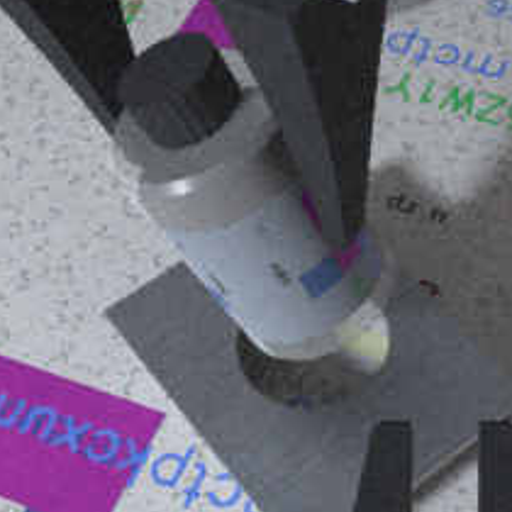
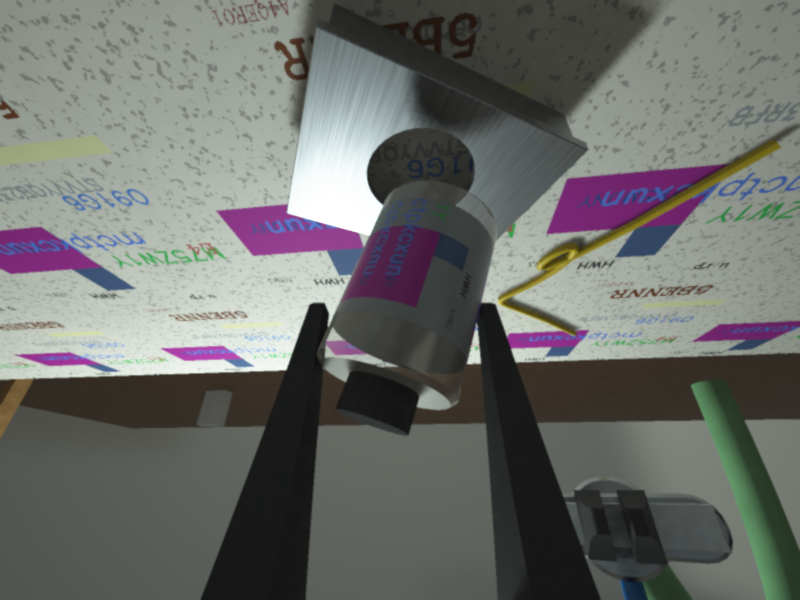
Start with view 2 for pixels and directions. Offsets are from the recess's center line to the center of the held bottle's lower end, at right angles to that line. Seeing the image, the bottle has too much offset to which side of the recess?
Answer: The right

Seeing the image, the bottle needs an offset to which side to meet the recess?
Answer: The left

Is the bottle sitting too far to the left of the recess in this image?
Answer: No

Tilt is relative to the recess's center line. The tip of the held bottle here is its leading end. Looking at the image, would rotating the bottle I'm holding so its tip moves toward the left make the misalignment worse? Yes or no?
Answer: No

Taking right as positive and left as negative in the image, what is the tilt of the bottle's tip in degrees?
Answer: 17°

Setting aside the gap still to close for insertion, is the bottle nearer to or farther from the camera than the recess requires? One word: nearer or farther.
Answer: nearer

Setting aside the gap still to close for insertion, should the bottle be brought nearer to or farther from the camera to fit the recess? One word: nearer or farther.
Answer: farther

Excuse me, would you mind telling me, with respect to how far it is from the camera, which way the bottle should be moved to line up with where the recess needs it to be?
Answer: Farther from the camera
